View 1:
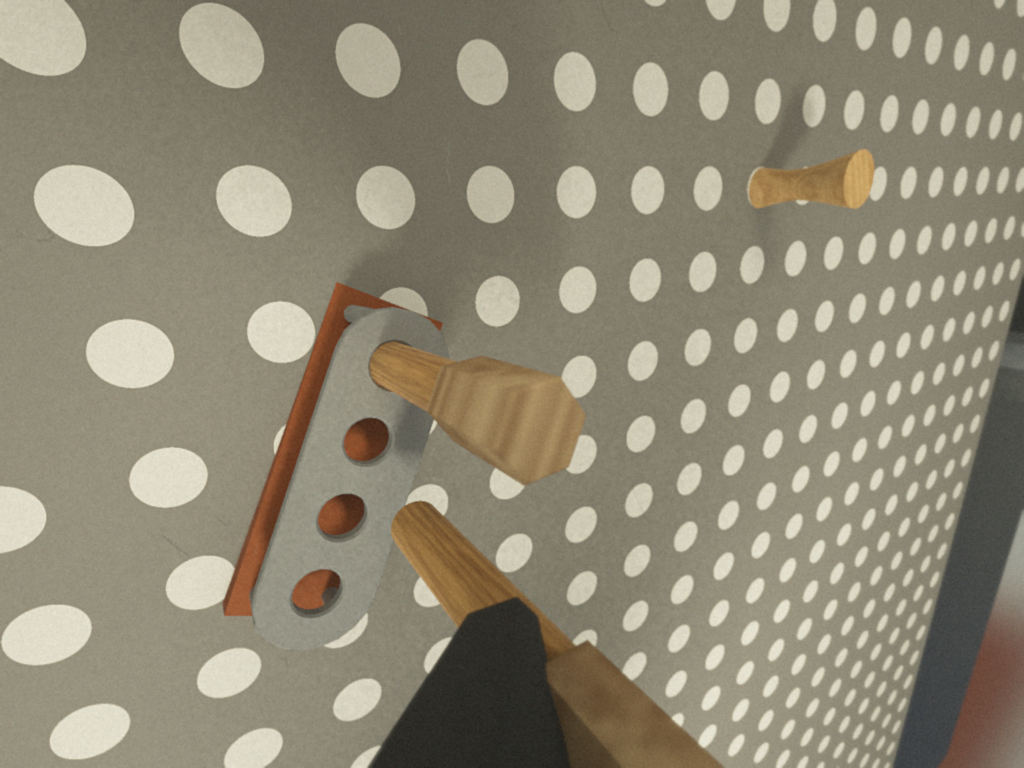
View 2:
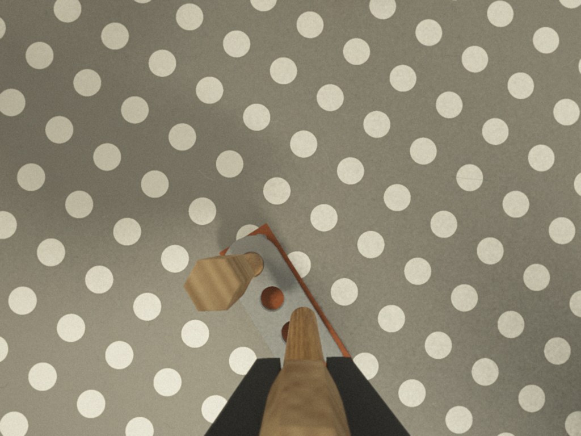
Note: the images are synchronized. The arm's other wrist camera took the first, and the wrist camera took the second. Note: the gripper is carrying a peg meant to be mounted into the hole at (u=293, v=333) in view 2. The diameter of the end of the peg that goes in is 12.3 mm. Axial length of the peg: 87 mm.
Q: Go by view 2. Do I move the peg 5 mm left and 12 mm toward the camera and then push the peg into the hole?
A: Not yet. That move goes the wrong way. Shift the peg 5 mm left and 12 mm away from the camera. Then slide it straight in.
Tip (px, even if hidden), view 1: (413,522)
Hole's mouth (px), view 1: (343,517)
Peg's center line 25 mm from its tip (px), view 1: (456,571)
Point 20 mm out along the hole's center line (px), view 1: (364,551)
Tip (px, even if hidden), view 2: (303,319)
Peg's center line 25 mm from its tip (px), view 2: (303,338)
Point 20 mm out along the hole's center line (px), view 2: (292,347)
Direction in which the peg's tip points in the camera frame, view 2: [0.04, 0.08, 1.00]
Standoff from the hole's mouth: 18 mm
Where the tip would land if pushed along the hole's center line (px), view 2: (302,309)
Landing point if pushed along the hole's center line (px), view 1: (390,496)

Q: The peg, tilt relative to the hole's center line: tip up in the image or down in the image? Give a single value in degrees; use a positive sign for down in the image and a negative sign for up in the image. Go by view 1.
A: 0
